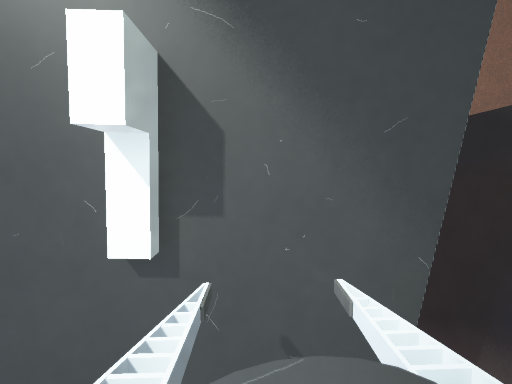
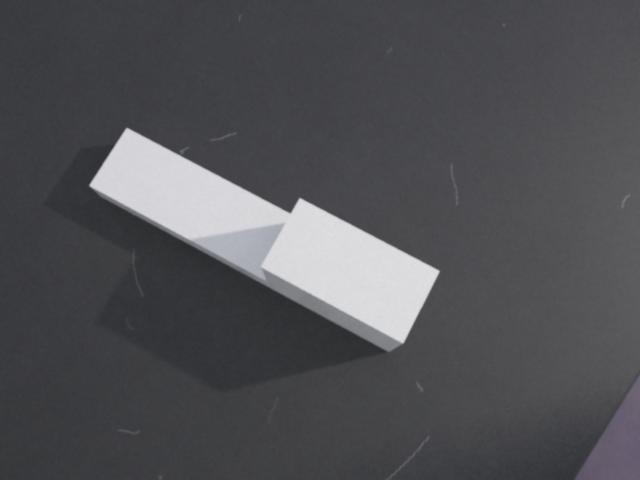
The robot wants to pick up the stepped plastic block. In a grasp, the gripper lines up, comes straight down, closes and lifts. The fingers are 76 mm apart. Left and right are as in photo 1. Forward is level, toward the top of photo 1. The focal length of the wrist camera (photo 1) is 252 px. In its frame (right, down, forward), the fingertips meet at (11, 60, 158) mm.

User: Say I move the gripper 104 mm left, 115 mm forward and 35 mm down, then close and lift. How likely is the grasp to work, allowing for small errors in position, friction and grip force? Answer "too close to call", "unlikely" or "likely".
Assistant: likely
